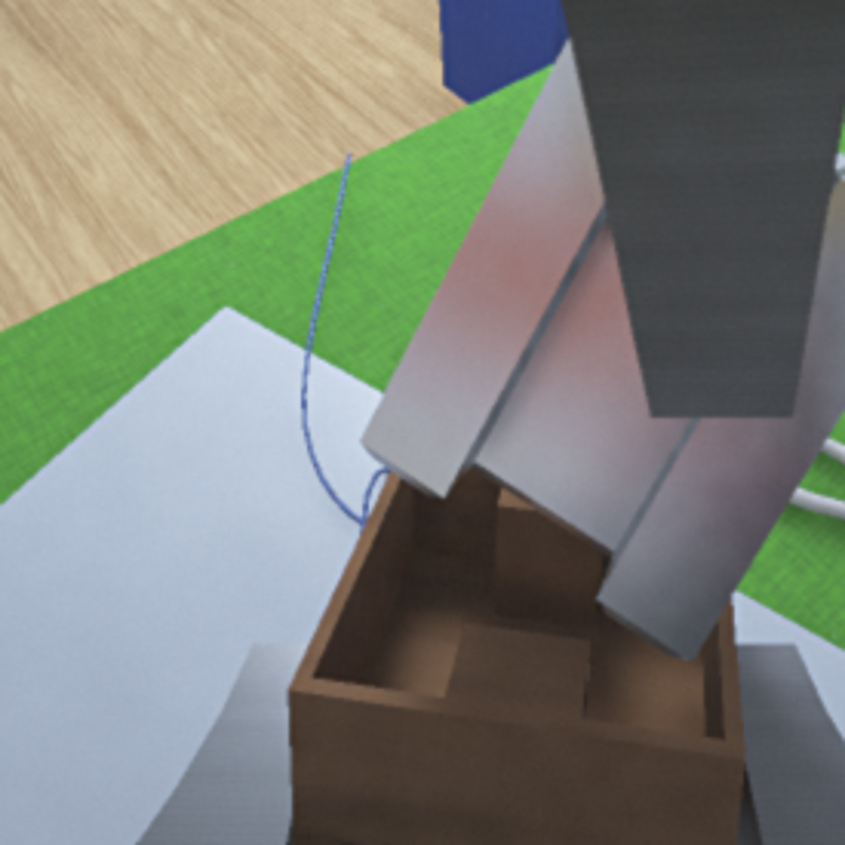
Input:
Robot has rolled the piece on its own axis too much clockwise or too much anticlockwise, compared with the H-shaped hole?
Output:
clockwise
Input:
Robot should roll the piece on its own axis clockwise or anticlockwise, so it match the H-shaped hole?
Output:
anticlockwise
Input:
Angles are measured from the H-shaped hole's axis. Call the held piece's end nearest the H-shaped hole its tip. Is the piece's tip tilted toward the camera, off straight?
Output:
Yes.
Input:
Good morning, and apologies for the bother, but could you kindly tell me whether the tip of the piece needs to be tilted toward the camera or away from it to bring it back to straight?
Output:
Away
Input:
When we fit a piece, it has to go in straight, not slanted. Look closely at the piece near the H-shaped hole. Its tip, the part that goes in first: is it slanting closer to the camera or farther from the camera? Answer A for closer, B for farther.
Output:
A
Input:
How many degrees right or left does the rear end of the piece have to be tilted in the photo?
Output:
25° left.
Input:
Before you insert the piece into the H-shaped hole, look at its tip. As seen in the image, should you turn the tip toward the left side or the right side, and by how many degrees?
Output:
The right side, 25 degrees
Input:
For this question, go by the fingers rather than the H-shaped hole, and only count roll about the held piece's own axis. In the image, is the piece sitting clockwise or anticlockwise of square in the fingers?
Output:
clockwise
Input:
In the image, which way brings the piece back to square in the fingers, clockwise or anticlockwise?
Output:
anticlockwise
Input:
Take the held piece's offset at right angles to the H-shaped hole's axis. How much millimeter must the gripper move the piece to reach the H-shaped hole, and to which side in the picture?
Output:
0.9 mm to the left
